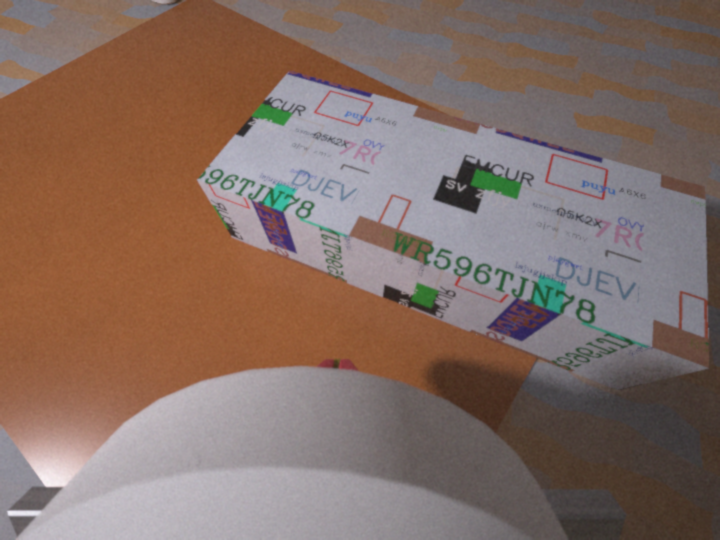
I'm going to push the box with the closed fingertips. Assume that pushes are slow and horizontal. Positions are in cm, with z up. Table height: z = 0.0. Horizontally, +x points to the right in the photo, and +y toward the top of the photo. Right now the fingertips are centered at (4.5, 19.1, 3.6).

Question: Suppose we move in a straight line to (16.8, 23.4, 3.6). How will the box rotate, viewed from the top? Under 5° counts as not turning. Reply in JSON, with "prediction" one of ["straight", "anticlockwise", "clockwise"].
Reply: {"prediction": "anticlockwise"}

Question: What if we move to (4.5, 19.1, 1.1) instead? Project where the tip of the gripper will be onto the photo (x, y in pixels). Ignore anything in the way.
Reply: (341, 380)

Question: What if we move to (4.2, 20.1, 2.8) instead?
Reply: (331, 347)
